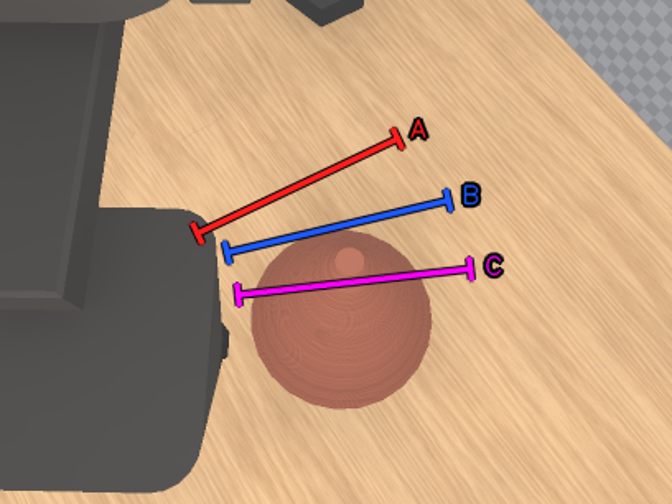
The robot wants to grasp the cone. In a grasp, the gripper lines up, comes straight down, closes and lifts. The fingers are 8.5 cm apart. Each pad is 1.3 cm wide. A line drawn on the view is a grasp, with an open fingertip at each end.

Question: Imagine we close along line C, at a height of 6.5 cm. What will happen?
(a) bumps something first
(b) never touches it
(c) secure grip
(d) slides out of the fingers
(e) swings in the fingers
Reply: c
